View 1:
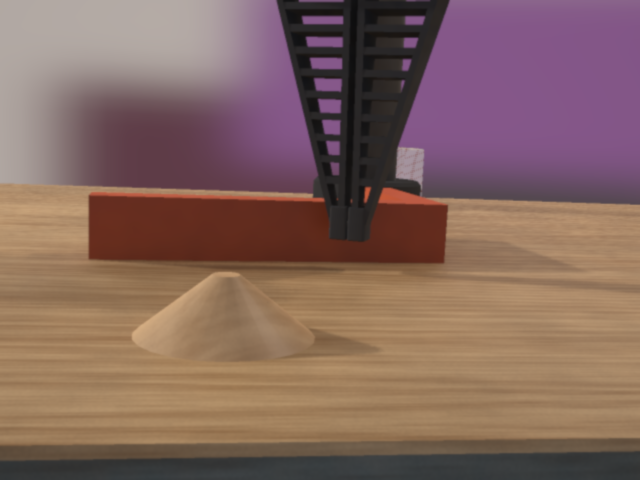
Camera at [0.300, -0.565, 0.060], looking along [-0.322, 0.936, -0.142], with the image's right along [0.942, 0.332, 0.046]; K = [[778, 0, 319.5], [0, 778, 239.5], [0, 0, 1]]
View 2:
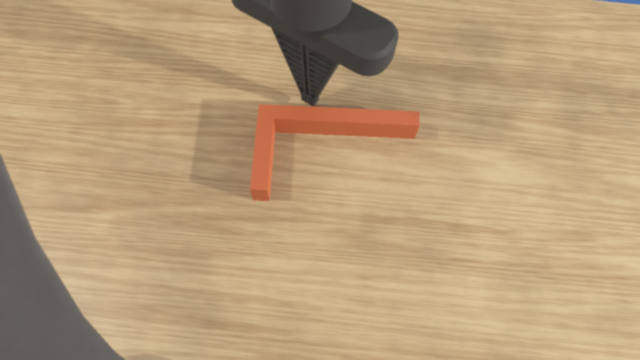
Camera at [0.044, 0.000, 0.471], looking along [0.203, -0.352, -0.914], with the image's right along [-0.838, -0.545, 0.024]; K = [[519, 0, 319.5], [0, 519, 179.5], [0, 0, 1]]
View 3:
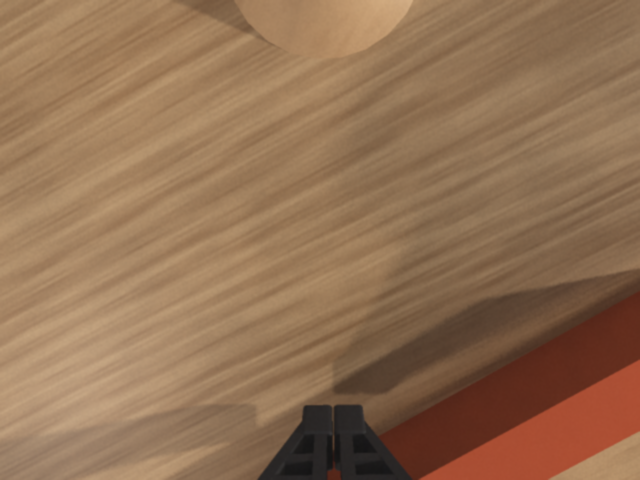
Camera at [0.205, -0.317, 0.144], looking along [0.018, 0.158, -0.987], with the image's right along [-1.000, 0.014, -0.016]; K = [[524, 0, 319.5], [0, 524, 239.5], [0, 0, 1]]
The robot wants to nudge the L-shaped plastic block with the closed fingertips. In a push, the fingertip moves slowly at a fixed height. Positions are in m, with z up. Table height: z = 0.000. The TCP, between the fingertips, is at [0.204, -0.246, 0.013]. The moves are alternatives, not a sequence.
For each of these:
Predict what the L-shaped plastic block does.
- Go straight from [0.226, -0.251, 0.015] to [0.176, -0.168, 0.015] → It slides, and turns counterclockwise by about 35° (seen from above).
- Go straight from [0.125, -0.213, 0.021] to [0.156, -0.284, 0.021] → It slides, and turns counterclockwise by about 25° (seen from above).
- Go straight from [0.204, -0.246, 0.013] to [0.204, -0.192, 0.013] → It slides, and turns counterclockwise by about 15° (seen from above).
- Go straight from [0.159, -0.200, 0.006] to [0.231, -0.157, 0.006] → It slides, and turns clockwise by about 10° (seen from above).
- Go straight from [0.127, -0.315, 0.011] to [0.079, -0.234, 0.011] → It slides, and turns clockwise by about 25° (seen from above).
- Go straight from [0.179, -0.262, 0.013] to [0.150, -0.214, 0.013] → It slides, and turns clockwise by about 30° (seen from above).
